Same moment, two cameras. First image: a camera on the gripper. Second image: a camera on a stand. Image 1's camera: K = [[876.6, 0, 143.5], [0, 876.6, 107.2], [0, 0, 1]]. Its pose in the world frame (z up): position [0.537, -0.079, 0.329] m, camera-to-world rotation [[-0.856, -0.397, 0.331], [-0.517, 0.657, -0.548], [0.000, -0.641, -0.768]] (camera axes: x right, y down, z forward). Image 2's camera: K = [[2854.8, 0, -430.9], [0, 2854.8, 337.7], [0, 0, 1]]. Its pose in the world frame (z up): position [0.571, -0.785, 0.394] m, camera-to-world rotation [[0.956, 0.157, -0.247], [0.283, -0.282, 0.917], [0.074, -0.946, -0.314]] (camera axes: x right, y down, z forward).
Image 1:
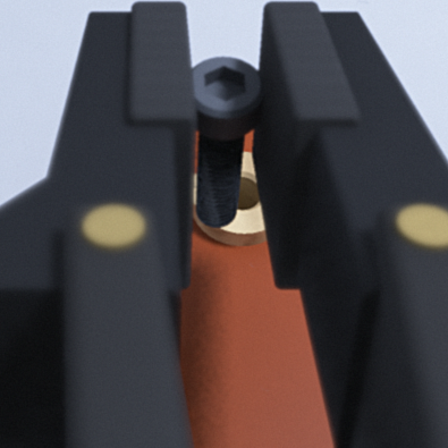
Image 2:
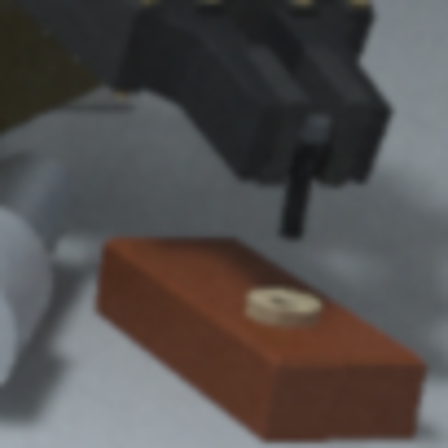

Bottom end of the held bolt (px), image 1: x=216, y=210
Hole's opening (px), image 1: x=241, y=190
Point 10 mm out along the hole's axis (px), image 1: x=246, y=152
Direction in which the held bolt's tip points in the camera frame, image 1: [0.03, 0.62, 0.79]
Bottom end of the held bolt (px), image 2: x=289, y=238
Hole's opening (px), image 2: x=284, y=300
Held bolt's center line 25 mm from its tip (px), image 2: x=308, y=129
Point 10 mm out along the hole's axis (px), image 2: x=291, y=257
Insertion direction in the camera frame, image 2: [-0.07, 0.95, 0.31]
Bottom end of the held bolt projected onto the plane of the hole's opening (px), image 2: x=282, y=285
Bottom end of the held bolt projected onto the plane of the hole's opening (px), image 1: x=211, y=251
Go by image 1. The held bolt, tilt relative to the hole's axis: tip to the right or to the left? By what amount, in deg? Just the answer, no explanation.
Right, 1°
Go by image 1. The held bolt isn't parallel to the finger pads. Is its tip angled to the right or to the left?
Right
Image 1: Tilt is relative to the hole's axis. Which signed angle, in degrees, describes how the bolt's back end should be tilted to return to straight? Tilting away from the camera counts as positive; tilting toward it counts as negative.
+2°
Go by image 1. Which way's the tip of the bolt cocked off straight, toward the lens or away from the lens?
Away
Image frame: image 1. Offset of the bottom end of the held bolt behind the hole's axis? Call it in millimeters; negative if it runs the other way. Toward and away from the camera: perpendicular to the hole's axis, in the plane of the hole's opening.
-11.8
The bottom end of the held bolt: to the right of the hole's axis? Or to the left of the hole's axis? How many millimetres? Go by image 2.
Left, 1.1 mm
